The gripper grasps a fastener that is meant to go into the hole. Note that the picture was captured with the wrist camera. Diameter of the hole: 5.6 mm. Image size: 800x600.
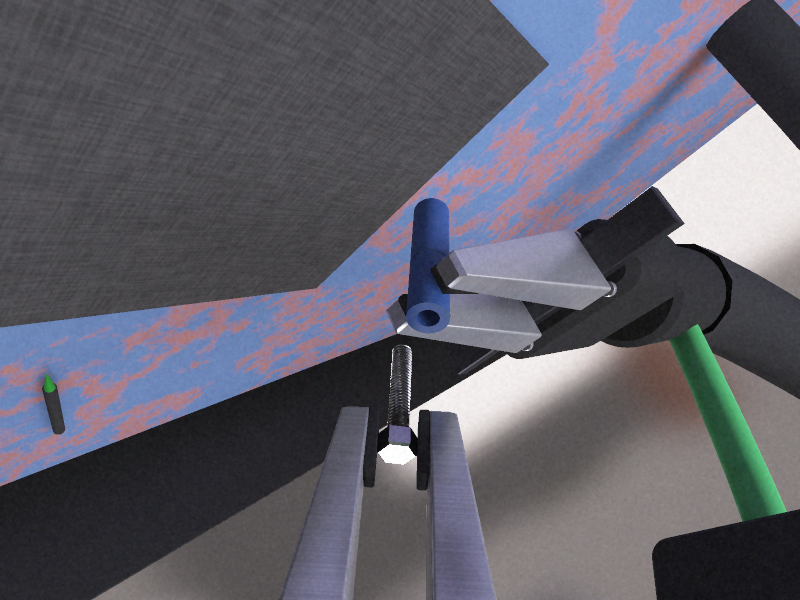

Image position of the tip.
[402, 350]
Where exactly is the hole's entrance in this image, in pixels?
[427, 318]
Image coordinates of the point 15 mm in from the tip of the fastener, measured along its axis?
[399, 397]
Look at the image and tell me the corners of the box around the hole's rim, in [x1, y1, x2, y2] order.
[416, 309, 439, 326]
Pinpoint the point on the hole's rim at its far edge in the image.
[427, 326]
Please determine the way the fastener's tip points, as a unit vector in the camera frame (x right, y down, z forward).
[0.04, -0.66, 0.75]
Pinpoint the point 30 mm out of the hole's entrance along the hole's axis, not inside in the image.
[424, 428]
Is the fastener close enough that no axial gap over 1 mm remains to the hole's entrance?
Yes
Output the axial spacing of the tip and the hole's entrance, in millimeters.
0.3 mm
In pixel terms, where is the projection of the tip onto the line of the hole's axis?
[427, 319]
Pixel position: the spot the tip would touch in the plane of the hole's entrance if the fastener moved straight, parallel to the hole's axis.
[402, 349]
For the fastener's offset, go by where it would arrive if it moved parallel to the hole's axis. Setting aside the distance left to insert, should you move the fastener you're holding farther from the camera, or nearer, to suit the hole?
Nearer
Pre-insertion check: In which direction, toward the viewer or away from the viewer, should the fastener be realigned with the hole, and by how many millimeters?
Toward the viewer, 11.9 mm
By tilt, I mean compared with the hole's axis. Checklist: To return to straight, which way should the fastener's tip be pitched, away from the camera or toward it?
The tip should be pitched 3° toward the camera.
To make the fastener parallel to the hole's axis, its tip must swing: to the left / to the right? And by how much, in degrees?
Right, 1°
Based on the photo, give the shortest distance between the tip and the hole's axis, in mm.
13.2 mm
